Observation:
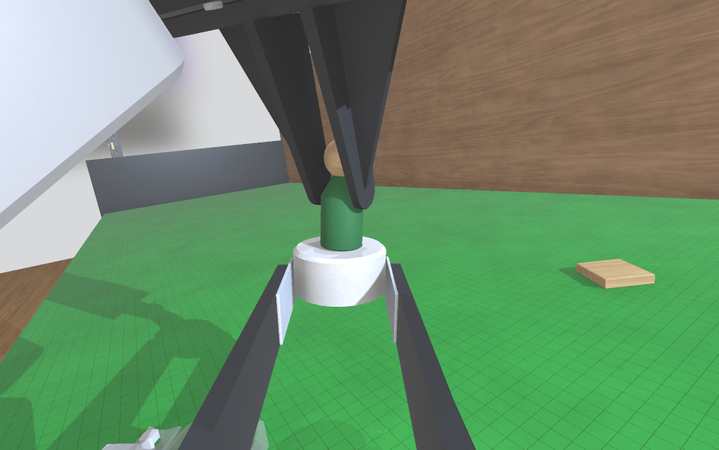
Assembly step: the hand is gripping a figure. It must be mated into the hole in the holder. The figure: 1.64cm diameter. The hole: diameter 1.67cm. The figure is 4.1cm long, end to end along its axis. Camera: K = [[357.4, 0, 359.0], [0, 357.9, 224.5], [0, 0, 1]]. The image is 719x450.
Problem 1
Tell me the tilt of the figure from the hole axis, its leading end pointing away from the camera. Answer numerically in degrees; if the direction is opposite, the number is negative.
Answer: +1

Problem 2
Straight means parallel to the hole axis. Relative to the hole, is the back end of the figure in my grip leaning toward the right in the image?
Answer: Yes

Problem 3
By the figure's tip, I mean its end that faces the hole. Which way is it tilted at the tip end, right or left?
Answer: left

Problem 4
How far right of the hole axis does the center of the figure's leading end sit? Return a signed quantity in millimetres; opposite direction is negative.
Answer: -0.2

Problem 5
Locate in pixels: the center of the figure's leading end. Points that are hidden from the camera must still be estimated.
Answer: (341, 244)

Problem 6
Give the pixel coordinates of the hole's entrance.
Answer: (341, 244)

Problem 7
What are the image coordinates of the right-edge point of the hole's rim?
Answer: (362, 244)

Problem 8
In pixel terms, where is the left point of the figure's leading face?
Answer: (321, 244)

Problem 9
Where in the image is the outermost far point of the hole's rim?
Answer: (341, 239)

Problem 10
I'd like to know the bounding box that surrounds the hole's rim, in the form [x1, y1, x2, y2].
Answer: [320, 239, 362, 250]

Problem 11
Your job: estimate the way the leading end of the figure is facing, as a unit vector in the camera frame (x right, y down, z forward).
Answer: [-0.04, 0.97, 0.24]

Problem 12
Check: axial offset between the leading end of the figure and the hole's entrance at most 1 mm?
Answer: Yes

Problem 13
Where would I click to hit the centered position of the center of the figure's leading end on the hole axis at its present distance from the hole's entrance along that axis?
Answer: (341, 243)
